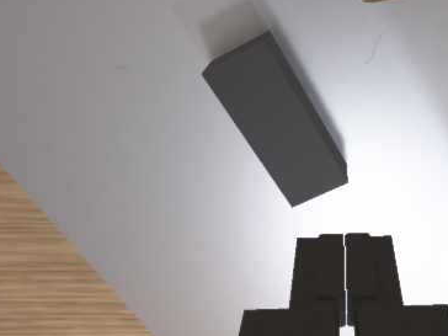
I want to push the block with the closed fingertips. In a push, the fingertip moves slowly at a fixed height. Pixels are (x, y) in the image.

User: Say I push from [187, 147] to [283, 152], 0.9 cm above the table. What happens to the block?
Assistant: It slides, and turns counterclockwise by about 30° (seen from above).
